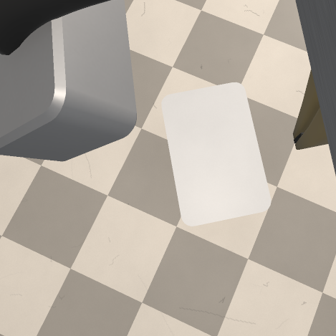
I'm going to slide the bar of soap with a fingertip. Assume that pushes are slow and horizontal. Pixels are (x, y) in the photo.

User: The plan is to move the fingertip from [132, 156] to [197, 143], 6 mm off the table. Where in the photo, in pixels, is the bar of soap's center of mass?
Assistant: [214, 155]

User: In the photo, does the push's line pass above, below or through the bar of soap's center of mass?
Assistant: Above it

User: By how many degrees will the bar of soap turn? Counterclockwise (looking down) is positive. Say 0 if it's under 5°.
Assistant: -11
